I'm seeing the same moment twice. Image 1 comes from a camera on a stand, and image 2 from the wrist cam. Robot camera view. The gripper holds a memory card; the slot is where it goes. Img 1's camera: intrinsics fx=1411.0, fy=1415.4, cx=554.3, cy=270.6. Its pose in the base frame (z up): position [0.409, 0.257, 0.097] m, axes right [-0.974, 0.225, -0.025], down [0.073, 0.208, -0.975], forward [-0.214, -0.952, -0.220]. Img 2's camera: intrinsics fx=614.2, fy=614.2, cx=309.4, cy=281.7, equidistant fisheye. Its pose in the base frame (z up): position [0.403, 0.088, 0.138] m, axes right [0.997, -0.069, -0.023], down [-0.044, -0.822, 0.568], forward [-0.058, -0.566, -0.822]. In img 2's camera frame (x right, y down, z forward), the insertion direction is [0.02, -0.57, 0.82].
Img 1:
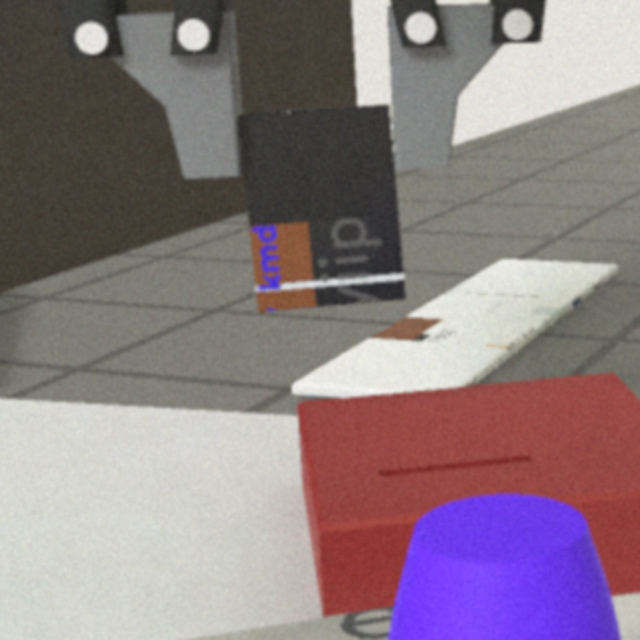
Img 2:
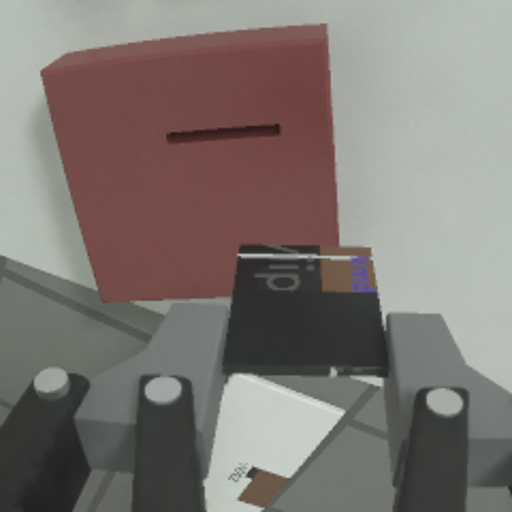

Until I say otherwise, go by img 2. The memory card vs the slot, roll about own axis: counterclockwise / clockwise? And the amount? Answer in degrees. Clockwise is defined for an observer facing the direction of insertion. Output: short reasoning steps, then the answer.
Across its leading end, its midline runs from [240, 248] to [369, 251]
Matched to the slot, that would run from [240, 253] to [370, 245]
So it's rolled about 6° clockwise
So: 6 degrees clockwise
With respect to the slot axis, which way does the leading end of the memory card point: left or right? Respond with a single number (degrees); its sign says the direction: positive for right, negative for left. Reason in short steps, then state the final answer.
Leading end at [305, 249]
30 mm back along its center line: [306, 362]
If it were straight, that would be at [299, 358]
The difference has a component of 7.8 px right
At about 6.84 px/mm, that's 7.8 / 6.84 = 1.1 mm
Its rear end leans asin(1.1 / 30) = 2° that way, so its leading end points left
So: -2
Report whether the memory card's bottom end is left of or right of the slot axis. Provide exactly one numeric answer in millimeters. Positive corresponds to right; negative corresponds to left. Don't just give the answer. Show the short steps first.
Leading end at [305, 249], slot at [222, 133]
Gap along the axis ≈ 24.6 mm
Pushed straight in, it lands at [308, 190]
Its miss has a component of 96.3 px right
Scale that way ≈ 4.66 px/mm
Offset = 96.3 / 4.66 = 20.7 mm
So: 20.7
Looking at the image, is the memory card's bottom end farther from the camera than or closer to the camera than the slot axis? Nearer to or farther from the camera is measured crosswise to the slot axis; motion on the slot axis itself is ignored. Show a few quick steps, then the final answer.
Img 2: leading end at [305, 249], slot at [222, 133]
Img 1: leading end at [332, 304], slot at [456, 465]
Let g be the gap along the axis, d the offset away from img 2's camera, and s the offset to the right in img 2
s ≈ 20.7 mm
In img 2 it looks 13.7 mm out along the axis: 0.39 g + 0.9 d - 0.19 s = 13.7
In img 1 it looks 27.2 mm out along the axis: 0.94 g + 0.34 d + 0.05 s = 27.2
Solving: g = 24.6 mm, d = 8.9 mm
So: farther
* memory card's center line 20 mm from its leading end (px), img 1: [321, 183]
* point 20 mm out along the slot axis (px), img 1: [451, 345]
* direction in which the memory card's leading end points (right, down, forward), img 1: [0.06, 0.98, 0.20]
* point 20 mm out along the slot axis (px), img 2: [206, 173]
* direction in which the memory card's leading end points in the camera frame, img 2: [-0.01, -0.59, 0.81]
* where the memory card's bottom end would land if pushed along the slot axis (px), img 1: [341, 446]
